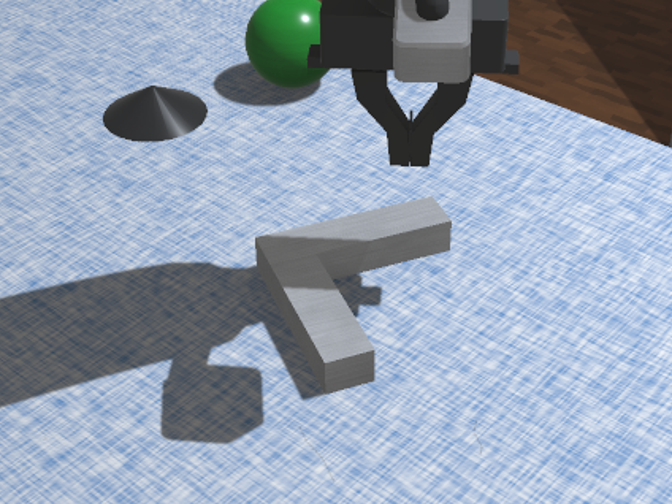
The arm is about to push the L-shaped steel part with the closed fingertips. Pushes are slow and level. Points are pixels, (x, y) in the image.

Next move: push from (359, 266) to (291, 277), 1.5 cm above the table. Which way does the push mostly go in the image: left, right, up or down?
left

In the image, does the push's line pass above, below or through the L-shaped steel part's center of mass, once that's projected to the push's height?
Through it

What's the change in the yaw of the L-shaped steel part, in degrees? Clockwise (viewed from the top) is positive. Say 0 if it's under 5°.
0
